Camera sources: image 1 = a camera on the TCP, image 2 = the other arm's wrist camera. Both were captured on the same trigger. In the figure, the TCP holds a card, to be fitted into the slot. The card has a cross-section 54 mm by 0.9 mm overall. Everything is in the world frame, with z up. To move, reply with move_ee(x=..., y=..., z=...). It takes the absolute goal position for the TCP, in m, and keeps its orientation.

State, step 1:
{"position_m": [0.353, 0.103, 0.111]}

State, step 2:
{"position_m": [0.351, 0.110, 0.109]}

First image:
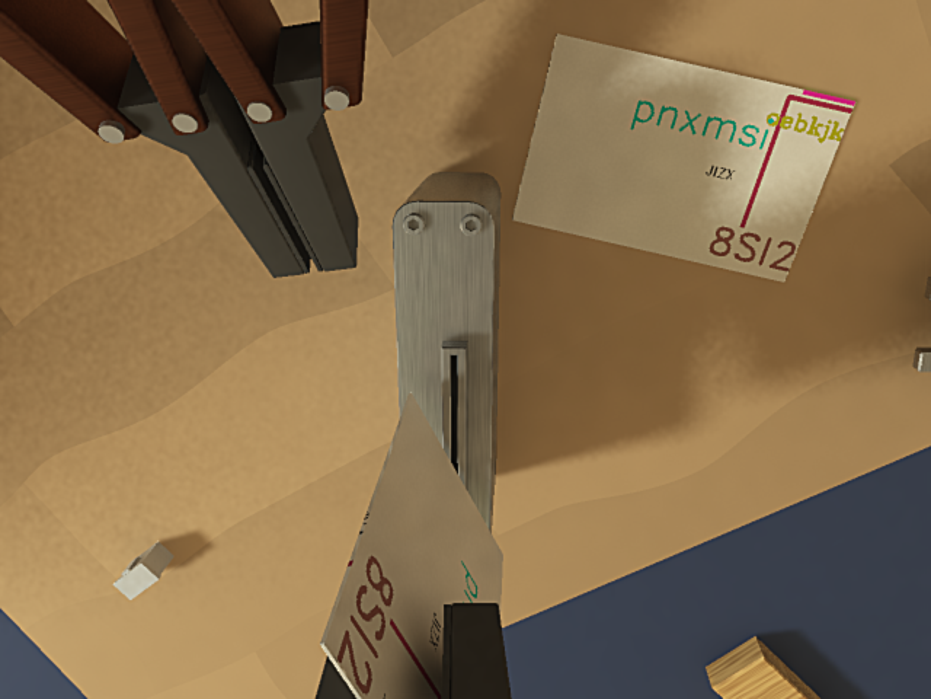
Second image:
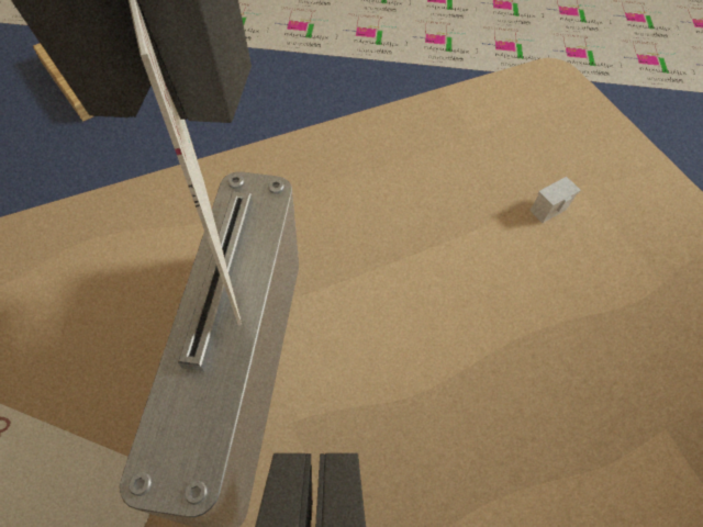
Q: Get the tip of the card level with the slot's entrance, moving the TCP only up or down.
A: move_ee(x=0.351, y=0.110, z=0.108)
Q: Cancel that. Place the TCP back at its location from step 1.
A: move_ee(x=0.353, y=0.103, z=0.111)
